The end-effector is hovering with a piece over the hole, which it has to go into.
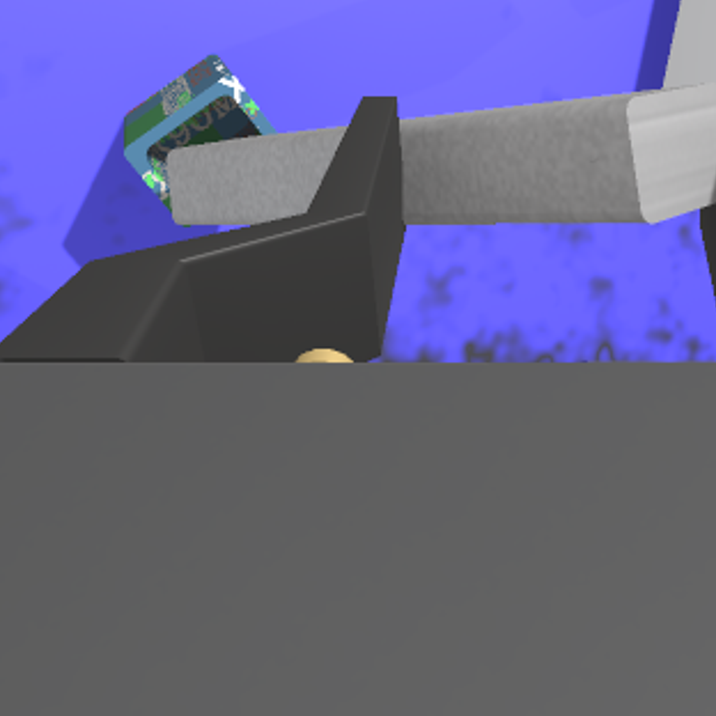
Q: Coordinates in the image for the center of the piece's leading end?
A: (217, 179)
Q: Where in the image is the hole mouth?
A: (208, 150)
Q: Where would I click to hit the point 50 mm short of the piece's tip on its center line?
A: (393, 168)
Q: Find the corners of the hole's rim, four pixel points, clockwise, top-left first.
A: (140, 153), (227, 90), (273, 148), (188, 212)
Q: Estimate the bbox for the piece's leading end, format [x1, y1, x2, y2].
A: [165, 135, 265, 227]
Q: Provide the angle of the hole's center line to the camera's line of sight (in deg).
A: 12°
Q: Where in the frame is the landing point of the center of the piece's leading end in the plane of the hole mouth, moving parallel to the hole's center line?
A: (210, 161)
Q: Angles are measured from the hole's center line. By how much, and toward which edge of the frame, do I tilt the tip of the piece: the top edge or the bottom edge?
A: 11° toward the top edge
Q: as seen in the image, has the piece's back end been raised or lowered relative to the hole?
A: it's been raised.
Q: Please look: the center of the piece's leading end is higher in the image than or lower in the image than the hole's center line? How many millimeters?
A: lower, 2.0 mm
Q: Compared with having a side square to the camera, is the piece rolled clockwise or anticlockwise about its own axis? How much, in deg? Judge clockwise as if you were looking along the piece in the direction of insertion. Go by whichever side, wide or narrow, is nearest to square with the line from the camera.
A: anticlockwise, 6°
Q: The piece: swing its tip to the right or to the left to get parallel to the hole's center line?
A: right
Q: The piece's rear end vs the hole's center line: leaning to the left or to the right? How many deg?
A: right, 24°
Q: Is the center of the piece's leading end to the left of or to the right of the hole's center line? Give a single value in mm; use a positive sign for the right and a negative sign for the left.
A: 0.3
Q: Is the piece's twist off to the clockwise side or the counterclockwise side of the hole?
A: clockwise
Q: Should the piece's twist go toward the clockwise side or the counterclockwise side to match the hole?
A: counterclockwise
